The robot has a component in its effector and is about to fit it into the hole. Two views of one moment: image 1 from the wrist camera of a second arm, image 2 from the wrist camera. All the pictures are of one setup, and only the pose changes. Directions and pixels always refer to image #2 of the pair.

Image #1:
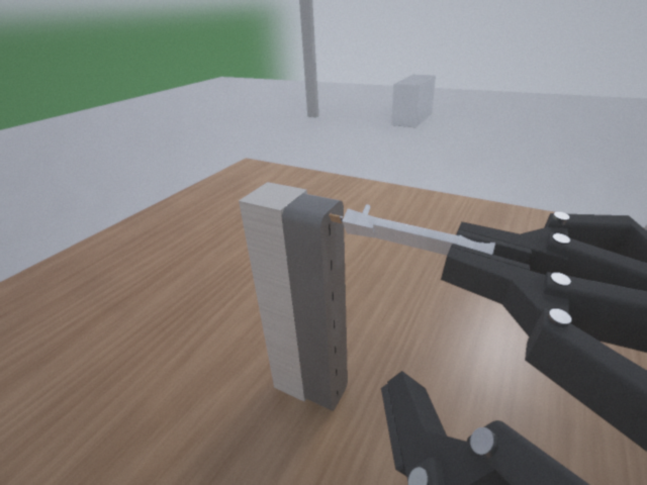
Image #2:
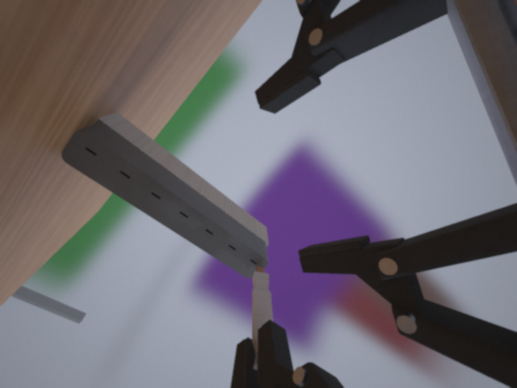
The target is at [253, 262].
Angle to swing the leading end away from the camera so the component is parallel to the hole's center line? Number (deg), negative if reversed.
0
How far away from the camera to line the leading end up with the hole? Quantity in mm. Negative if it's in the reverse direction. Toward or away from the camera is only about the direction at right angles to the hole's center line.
-4
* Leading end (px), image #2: [260, 267]

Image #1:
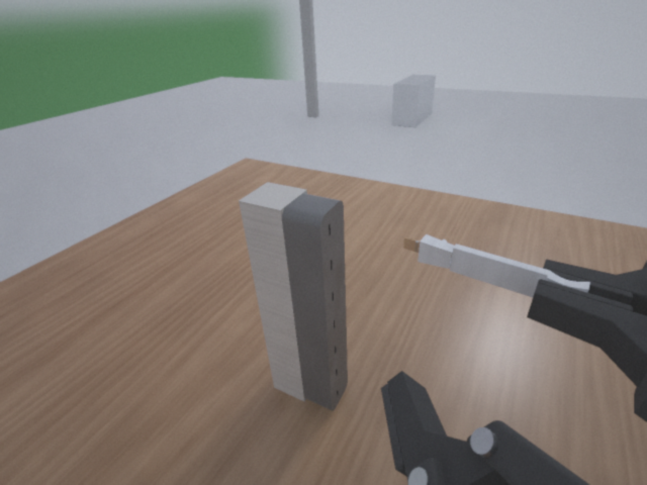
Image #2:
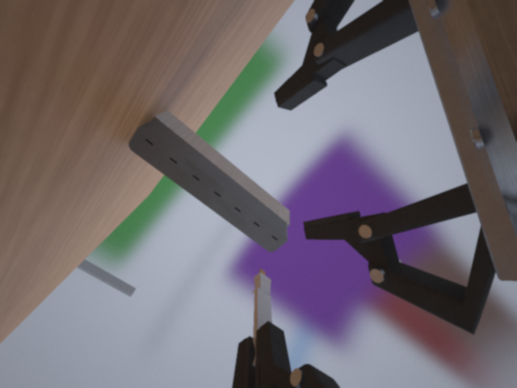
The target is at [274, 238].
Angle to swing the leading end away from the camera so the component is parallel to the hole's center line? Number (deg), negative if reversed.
-5
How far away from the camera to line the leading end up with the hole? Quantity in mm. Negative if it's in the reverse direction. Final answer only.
-4
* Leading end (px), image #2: [262, 270]
